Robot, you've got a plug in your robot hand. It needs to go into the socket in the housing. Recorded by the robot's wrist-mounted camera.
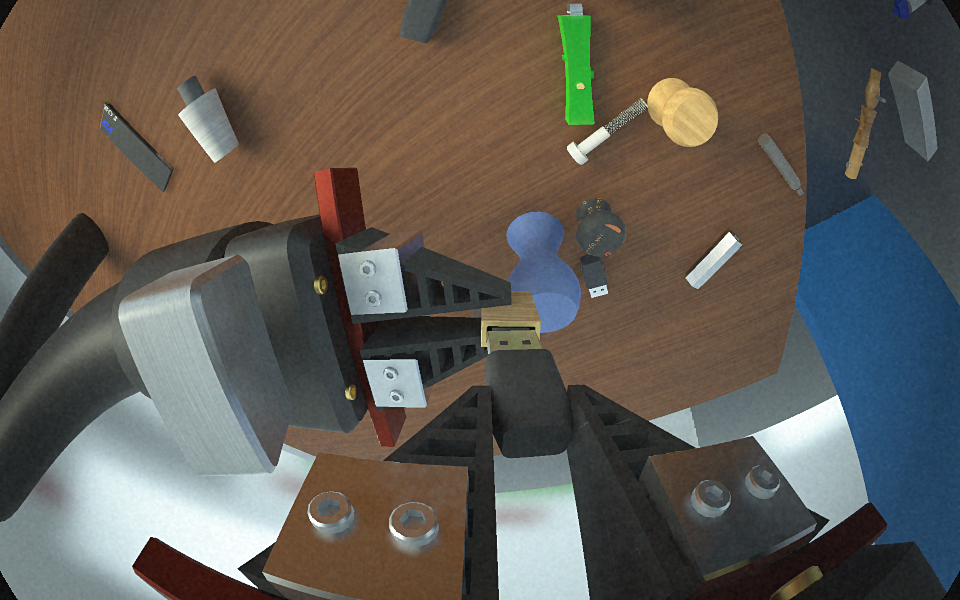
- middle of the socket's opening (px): x=510, y=335
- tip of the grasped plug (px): x=511, y=337
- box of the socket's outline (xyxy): [486, 326, 535, 343]
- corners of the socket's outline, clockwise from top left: x=486, y=326, x=535, y=326, x=534, y=343, x=486, y=343
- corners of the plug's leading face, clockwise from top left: x=487, y=330, x=535, y=329, x=534, y=344, x=487, y=346
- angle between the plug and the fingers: 6°
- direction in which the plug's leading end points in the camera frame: [-0.05, -0.43, 0.90]
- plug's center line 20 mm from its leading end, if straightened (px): x=518, y=384
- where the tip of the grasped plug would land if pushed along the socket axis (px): x=510, y=334
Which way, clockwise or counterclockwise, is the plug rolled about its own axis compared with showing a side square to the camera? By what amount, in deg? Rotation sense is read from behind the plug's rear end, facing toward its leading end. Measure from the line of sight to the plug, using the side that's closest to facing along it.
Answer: 15° clockwise
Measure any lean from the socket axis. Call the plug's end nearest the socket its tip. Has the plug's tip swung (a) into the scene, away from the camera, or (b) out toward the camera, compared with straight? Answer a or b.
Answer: b
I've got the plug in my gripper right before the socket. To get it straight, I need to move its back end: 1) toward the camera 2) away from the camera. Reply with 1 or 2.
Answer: 1
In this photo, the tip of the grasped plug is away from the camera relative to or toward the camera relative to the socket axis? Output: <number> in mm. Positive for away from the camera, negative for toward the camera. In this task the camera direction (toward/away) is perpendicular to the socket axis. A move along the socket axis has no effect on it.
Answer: -0.1
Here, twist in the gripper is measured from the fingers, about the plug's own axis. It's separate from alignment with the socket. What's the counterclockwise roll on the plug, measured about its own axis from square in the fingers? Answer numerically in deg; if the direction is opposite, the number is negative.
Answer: 0
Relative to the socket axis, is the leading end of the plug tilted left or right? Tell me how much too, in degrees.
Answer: 3° left
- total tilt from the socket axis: 6°
